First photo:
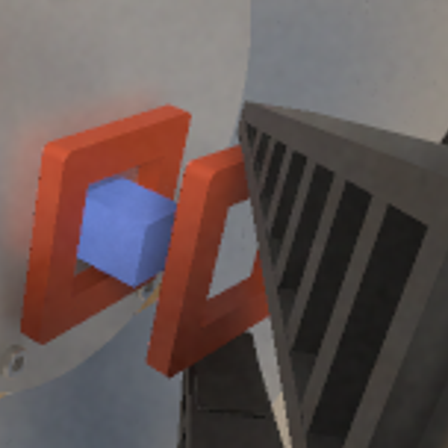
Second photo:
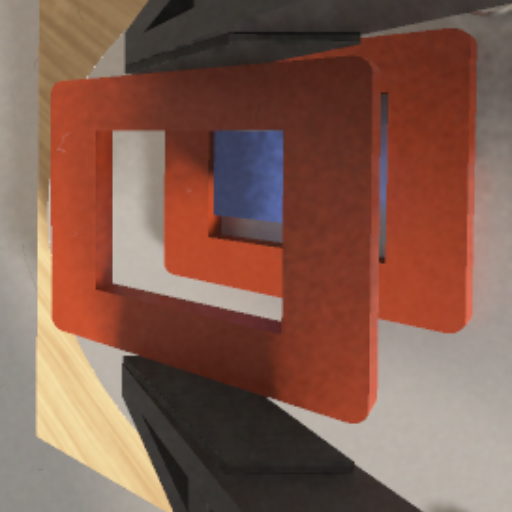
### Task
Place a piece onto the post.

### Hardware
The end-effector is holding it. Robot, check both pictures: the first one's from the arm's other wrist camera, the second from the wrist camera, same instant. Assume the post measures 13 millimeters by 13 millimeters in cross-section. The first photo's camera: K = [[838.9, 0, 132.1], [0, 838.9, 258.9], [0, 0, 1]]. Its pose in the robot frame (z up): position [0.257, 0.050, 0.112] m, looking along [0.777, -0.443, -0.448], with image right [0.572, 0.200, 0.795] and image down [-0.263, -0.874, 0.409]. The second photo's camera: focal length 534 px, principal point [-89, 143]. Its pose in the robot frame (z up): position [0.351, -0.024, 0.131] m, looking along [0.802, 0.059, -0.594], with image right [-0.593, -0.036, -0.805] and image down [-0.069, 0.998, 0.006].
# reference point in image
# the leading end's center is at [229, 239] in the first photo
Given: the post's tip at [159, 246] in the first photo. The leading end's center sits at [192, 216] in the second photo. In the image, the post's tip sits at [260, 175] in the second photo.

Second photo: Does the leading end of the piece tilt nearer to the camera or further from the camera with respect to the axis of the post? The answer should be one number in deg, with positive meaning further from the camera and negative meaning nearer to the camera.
4
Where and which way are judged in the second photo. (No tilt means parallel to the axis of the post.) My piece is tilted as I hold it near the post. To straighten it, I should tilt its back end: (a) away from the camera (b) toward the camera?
a
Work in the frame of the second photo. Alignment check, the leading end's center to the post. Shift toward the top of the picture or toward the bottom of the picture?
up
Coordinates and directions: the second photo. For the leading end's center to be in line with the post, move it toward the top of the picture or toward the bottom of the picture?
up
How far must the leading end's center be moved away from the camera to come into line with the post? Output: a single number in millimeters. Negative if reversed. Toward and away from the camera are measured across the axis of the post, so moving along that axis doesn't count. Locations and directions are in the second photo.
-5.3
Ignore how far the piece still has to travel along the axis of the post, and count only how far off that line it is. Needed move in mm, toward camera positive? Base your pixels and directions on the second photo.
5.3 mm
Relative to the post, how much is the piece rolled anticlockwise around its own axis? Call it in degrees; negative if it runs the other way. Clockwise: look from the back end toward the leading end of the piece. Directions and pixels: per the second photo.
0
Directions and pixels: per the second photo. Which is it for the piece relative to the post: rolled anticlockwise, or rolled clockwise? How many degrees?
0°
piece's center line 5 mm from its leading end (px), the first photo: [252, 251]
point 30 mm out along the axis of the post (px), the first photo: [301, 316]
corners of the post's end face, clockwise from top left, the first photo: [146, 225], [185, 206], [172, 265], [133, 287]
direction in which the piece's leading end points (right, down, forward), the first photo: [-0.75, -0.42, 0.51]
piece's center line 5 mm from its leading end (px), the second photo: [177, 220]
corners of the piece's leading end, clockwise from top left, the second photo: [68, 83], [381, 57], [377, 413], [68, 319]
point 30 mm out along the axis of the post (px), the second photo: [150, 187]
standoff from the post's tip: 11.6 mm
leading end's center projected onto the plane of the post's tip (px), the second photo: [230, 209]
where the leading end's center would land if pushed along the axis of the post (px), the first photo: [177, 215]
